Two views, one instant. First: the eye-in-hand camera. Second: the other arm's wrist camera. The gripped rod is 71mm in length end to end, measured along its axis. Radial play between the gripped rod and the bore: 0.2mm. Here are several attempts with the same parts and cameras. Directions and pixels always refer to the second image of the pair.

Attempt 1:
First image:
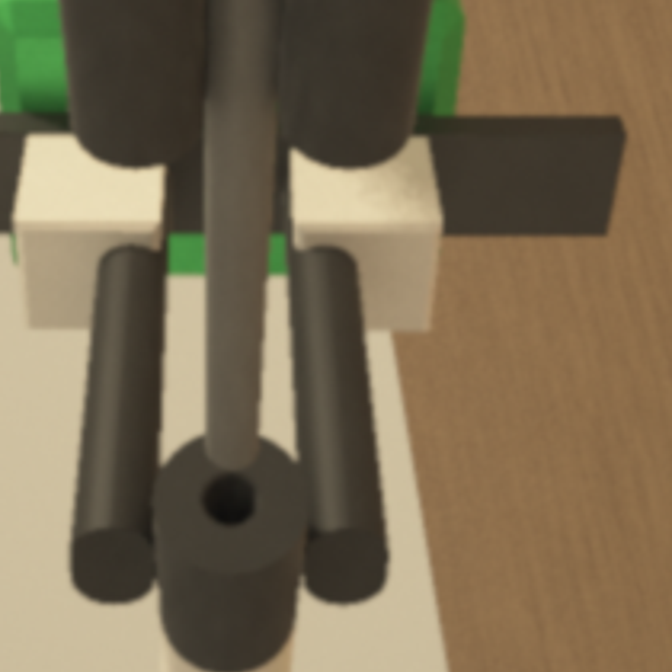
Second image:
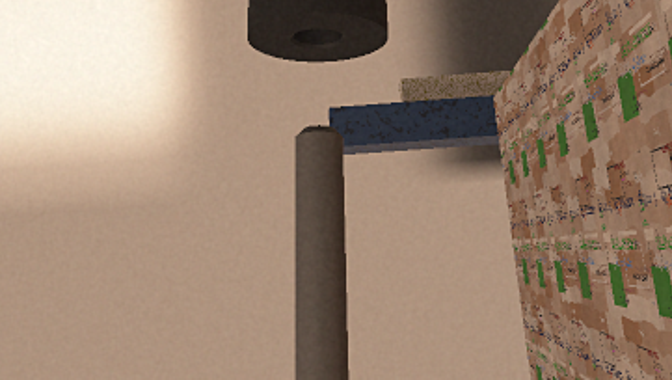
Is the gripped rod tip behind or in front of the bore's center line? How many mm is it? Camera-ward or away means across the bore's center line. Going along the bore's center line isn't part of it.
0.0 mm
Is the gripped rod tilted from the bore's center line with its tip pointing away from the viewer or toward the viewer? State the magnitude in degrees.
0 degrees
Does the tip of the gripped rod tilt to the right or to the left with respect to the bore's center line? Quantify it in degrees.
0 degrees
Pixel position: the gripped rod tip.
(318, 129)

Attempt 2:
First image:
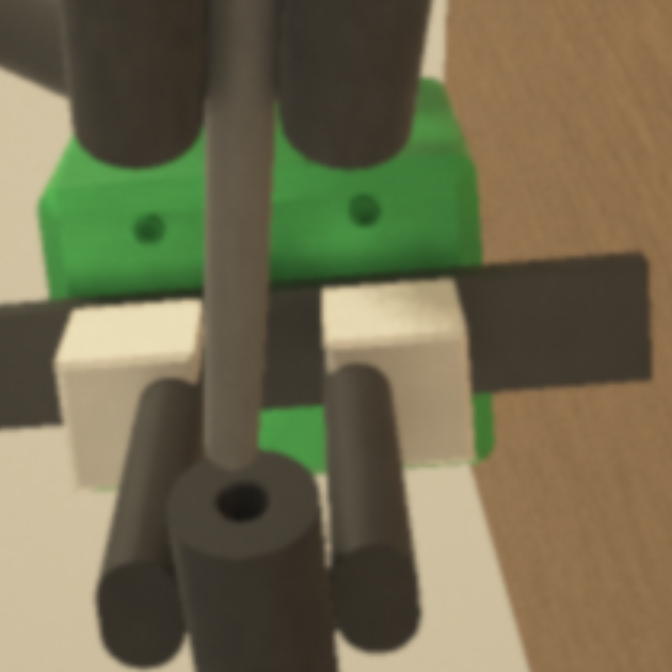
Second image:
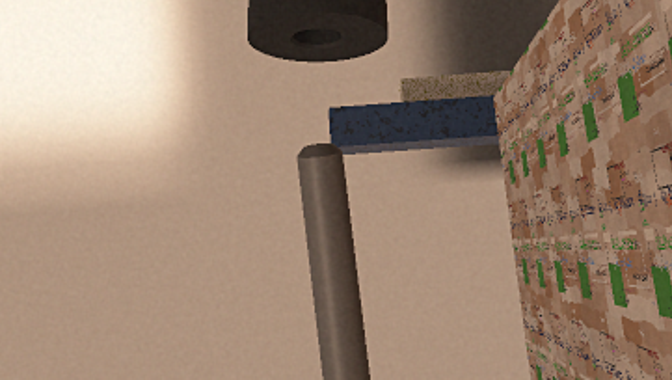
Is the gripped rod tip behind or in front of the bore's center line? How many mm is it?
Behind, 5.0 mm
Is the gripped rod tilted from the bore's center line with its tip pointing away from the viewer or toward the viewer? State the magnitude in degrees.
Toward, 21 degrees
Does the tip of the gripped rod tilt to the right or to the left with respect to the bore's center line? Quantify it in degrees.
Left, 6 degrees
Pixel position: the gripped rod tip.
(318, 145)

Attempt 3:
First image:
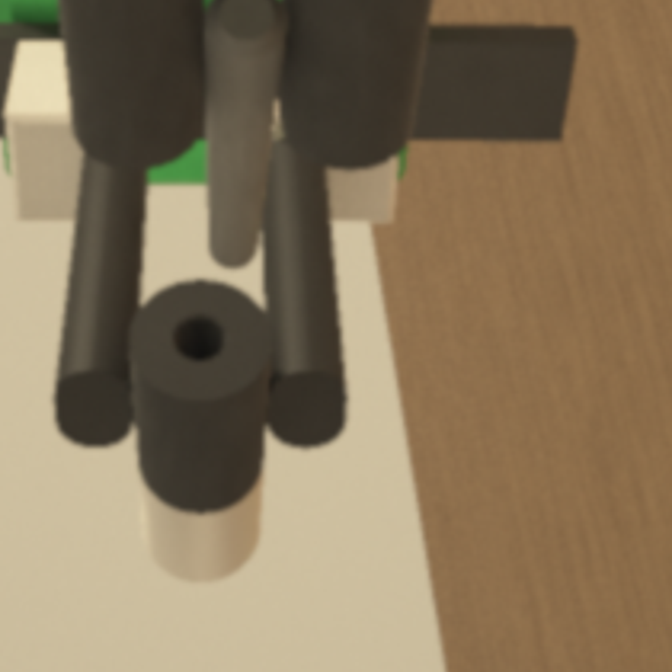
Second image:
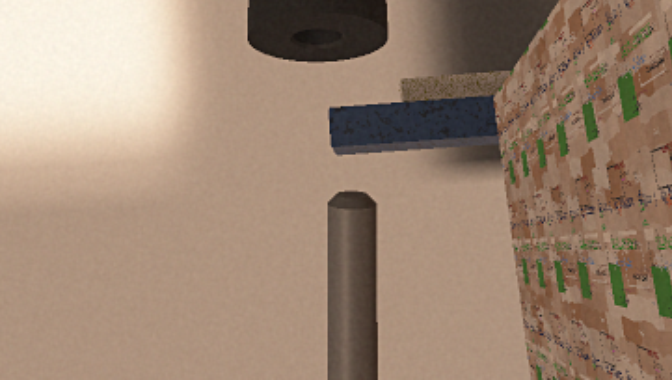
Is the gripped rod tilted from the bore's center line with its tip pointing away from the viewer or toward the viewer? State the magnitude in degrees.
Toward, 24 degrees
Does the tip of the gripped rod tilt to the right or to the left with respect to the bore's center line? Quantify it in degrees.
Right, 1 degree
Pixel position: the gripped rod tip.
(351, 194)

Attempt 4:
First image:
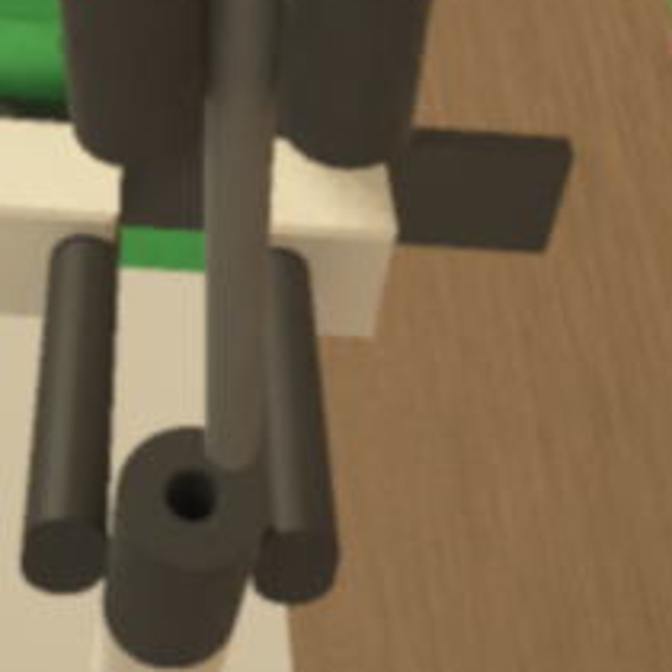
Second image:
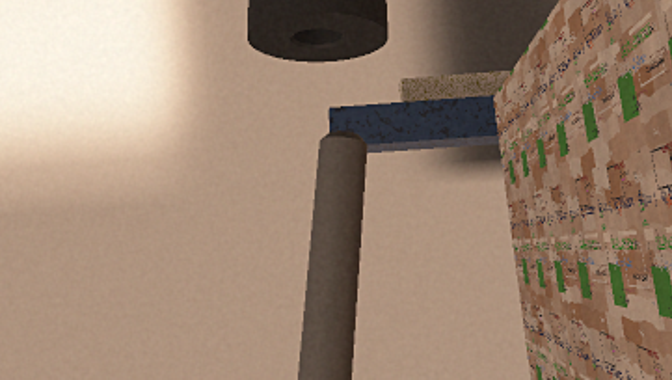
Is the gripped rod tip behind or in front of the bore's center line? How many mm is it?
Behind, 0.6 mm
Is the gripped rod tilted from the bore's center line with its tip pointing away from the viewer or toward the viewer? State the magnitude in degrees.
0 degrees
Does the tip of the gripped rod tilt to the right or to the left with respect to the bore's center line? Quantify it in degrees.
Right, 6 degrees
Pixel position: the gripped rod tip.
(344, 135)

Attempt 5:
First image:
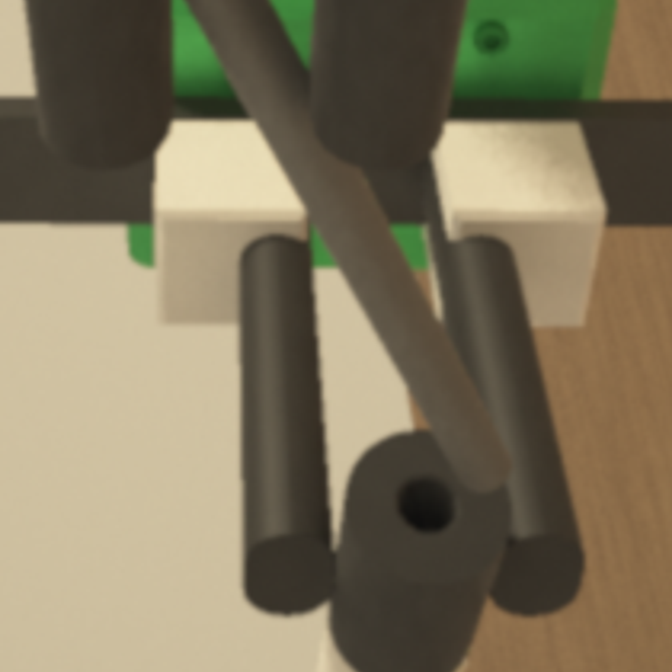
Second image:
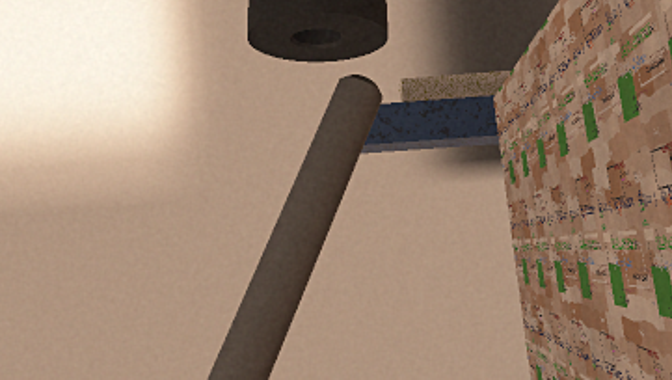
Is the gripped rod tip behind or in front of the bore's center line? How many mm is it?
In front, 0.3 mm
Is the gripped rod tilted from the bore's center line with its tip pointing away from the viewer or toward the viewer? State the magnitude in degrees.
Away, 7 degrees
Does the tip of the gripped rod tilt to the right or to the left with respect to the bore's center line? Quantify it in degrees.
Right, 23 degrees
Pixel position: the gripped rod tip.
(363, 82)
